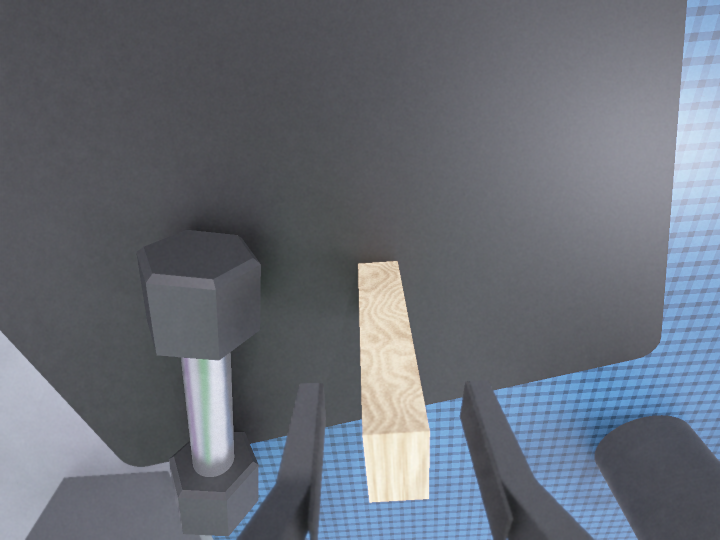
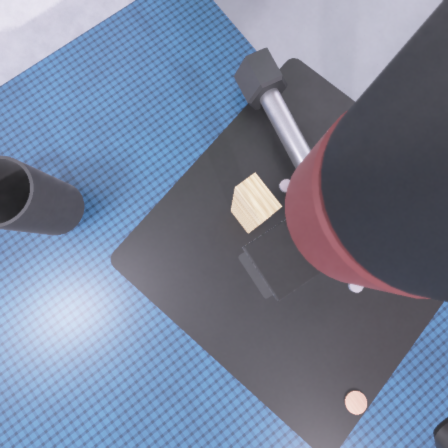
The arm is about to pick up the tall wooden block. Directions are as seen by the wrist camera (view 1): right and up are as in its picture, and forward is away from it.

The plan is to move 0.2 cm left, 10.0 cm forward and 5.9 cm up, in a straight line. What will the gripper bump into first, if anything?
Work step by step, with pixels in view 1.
Path of the gripper's tip: (393, 400) to (374, 223)
Height above the table: 10.9 cm to -0.6 cm
After 9.7 cm, the body of the gripper hits the tall wooden block at (429, 430).
Answer: The tall wooden block

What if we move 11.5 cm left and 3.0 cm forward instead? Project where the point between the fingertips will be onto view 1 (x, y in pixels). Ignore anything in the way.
(48, 373)

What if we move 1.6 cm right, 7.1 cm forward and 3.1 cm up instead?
(418, 278)

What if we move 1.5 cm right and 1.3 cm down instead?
(450, 448)

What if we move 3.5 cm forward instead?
(385, 369)

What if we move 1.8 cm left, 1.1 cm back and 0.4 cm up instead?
(323, 396)

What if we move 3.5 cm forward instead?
(385, 369)

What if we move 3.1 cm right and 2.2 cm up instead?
(508, 319)
